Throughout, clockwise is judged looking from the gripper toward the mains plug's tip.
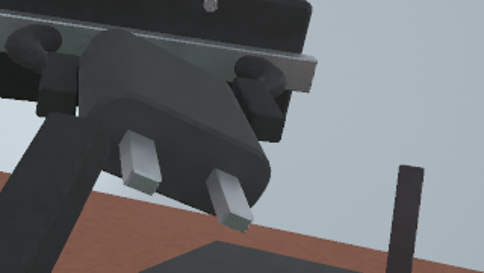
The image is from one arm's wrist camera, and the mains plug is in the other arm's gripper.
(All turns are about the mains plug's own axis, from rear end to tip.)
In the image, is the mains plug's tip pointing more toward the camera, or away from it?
toward
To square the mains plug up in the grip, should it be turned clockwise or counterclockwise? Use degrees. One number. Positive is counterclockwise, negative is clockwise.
-20
